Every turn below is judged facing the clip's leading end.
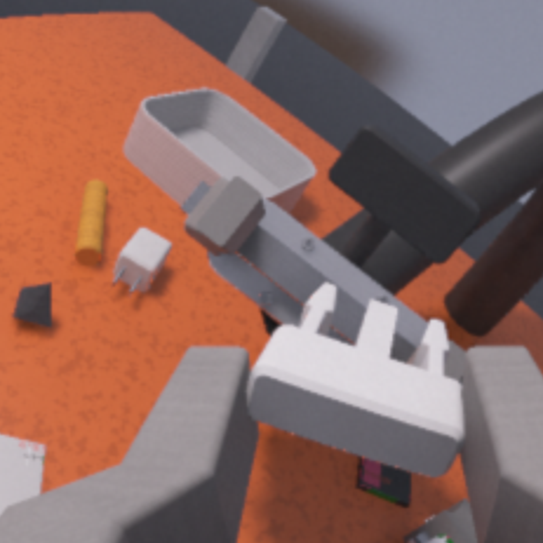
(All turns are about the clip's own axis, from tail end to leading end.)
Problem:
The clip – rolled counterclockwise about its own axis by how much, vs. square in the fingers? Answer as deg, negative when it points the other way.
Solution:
17
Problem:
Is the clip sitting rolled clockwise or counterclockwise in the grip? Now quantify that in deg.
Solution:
17 degrees counterclockwise
